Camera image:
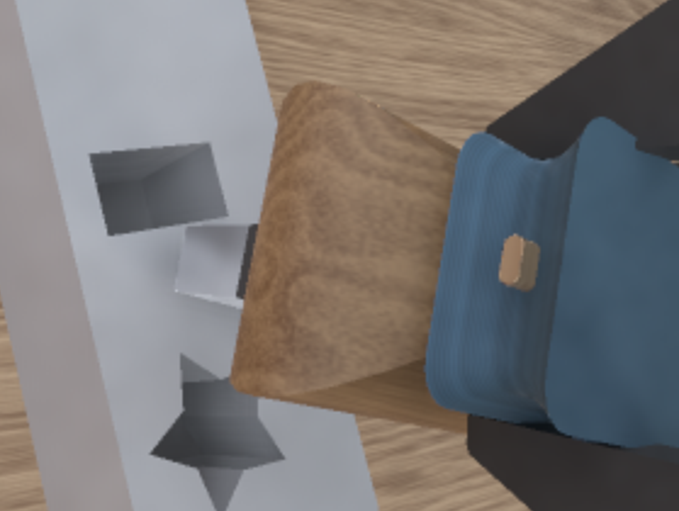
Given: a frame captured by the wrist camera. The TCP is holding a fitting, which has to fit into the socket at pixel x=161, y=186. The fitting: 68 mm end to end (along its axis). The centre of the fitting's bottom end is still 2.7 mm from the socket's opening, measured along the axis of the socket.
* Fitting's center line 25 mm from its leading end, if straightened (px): x=326, y=245
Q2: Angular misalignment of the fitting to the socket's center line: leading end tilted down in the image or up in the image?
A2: Up
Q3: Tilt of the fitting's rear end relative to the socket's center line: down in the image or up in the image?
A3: Down
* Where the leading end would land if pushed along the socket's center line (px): x=218, y=275
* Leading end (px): x=227, y=273
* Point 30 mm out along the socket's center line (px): x=269, y=132
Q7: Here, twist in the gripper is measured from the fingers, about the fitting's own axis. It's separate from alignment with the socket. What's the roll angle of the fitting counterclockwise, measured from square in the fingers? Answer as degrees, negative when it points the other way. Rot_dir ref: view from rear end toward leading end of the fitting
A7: -10
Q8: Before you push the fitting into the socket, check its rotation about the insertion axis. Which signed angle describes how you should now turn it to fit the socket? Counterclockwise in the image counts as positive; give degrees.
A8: +22°
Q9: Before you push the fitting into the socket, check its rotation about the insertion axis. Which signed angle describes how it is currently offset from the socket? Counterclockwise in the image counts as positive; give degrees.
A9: -22°
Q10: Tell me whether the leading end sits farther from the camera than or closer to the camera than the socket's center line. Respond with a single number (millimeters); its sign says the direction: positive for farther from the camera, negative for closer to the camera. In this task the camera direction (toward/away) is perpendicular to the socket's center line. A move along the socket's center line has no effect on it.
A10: 5.0
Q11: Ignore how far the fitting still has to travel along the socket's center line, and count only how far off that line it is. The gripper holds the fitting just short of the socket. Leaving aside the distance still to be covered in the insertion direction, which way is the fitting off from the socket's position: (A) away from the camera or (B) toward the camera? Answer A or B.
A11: A
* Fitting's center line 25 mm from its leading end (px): x=333, y=279
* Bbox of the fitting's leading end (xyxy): [173, 228, 276, 314]
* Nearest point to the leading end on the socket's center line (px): x=169, y=182
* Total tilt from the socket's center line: 13°
